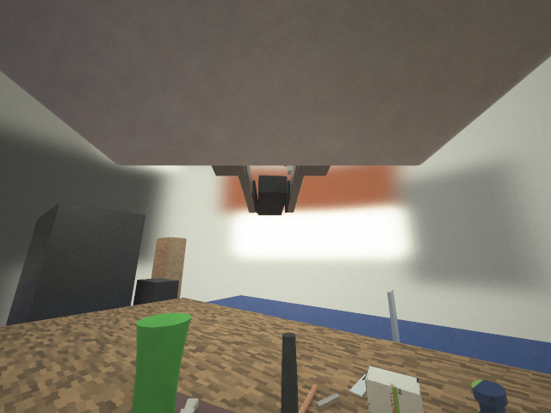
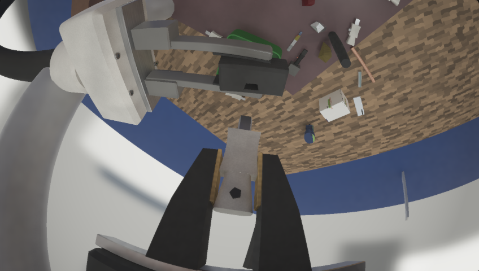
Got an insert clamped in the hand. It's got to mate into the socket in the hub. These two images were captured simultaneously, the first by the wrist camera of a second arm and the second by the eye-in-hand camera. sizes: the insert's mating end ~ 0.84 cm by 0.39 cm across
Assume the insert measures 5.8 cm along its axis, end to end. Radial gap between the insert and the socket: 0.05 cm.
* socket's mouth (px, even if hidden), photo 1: (275, 188)
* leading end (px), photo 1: (289, 172)
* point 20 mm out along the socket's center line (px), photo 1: (275, 169)
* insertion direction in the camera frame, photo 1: [0.02, 0.90, -0.43]
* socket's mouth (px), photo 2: (251, 87)
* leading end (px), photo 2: (246, 117)
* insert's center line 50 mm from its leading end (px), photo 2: (234, 196)
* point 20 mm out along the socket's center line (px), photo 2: (249, 109)
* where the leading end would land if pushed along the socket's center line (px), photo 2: (247, 101)
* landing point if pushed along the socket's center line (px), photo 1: (290, 187)
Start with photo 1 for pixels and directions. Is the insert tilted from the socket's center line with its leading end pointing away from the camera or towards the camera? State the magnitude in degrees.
Hard to tell from this view: somewhere between 17 deg towards and 11 deg away. I'd look again from closer, or from another side.
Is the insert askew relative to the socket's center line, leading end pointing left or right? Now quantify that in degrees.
Hard to tell from this view: probably between 5 deg left and 23 deg right. A closer look or another angle would help.
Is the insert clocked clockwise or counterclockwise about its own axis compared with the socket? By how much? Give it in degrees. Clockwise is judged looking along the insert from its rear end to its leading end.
clockwise, 3 deg
